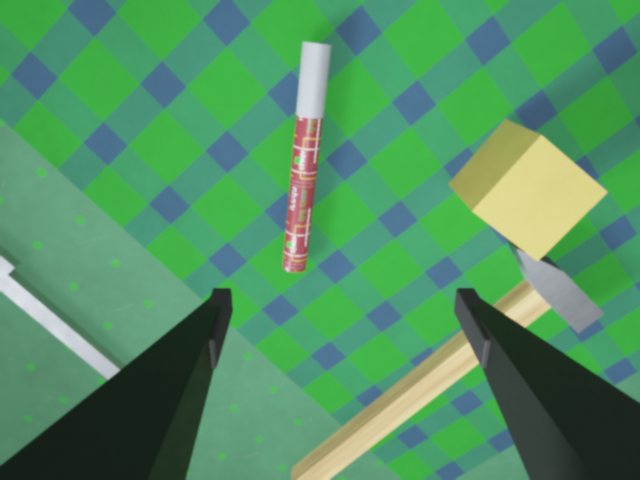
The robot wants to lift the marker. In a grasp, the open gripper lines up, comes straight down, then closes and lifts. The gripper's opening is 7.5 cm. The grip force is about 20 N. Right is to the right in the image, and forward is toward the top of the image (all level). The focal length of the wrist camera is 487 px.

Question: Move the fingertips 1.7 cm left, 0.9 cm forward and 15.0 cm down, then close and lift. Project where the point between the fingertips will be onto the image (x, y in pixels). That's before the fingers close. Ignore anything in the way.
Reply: [303, 164]

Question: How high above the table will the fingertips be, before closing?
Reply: 0.8 cm

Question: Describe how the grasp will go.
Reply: It's held firmly, and lifts cleanly.

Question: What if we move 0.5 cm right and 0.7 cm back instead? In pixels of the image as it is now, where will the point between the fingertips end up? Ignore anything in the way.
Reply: [359, 318]

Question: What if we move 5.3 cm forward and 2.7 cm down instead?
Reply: [342, 127]
